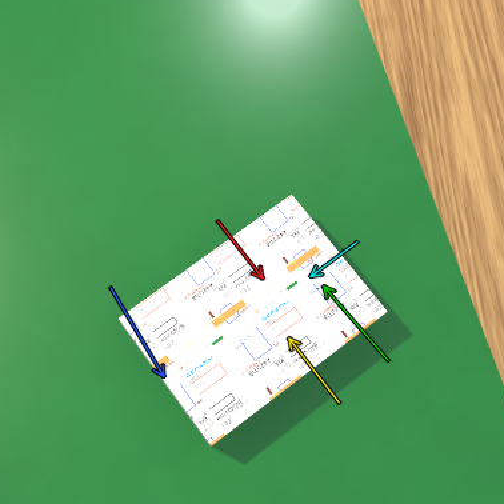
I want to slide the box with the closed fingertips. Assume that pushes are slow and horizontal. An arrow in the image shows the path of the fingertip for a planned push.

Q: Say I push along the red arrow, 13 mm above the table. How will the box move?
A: It slides, and turns clockwise by about 20° (seen from above).
